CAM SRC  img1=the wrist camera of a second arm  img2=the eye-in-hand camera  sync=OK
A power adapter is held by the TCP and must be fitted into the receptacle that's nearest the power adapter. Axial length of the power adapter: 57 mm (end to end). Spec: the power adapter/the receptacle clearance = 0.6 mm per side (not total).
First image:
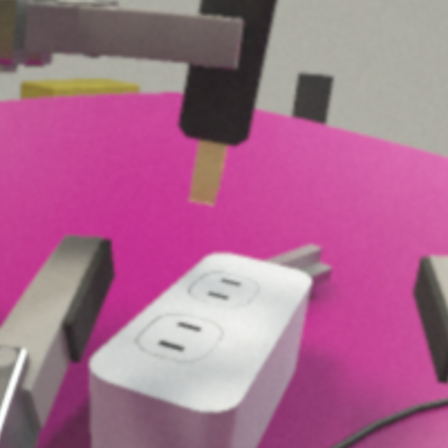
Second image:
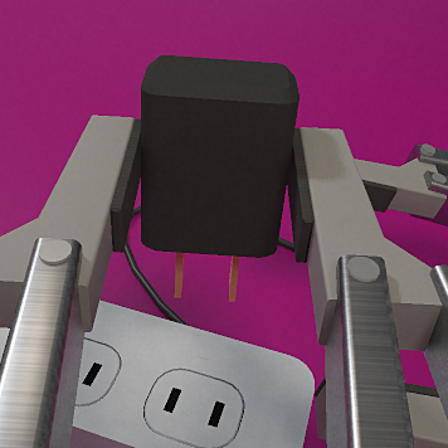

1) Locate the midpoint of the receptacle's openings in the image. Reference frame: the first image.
(180,335)
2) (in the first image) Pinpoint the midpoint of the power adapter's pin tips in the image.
(204,195)
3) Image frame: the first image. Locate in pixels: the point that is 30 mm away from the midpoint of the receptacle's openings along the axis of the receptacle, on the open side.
(189,236)
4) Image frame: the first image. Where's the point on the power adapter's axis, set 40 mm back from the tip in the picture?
(233,38)
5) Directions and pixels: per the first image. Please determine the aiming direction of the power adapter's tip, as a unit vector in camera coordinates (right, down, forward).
[-0.20, 0.90, 0.39]
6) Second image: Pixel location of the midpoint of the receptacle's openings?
(194,406)
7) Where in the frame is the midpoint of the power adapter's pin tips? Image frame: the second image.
(205,291)
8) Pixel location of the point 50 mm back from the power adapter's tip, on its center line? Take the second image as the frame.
(219,102)
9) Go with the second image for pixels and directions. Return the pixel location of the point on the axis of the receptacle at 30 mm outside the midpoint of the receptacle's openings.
(197,334)
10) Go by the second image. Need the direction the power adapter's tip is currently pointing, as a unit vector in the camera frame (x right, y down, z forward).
[-0.07, 0.86, 0.50]
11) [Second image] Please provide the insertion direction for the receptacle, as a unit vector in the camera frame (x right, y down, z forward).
[-0.05, 0.83, 0.55]
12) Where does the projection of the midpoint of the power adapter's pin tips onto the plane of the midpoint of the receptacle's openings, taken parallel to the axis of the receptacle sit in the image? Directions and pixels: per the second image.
(199,397)
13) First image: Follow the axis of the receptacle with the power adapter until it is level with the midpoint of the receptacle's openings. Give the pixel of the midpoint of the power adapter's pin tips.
(190,339)
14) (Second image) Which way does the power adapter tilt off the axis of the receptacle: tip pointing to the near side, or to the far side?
Near side
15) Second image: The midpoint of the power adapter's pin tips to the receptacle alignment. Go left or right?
Left
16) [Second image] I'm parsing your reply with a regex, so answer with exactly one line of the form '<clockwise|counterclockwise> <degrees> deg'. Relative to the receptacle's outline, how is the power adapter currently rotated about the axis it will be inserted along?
counterclockwise 16 deg
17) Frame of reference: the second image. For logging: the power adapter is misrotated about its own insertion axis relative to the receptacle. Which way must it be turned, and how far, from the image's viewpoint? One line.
clockwise 16 degrees
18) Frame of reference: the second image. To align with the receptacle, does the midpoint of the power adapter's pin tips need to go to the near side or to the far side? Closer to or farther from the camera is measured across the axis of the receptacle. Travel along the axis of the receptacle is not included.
Near side
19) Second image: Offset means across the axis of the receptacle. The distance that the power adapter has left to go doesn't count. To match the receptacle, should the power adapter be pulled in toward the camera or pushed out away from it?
Pulled in
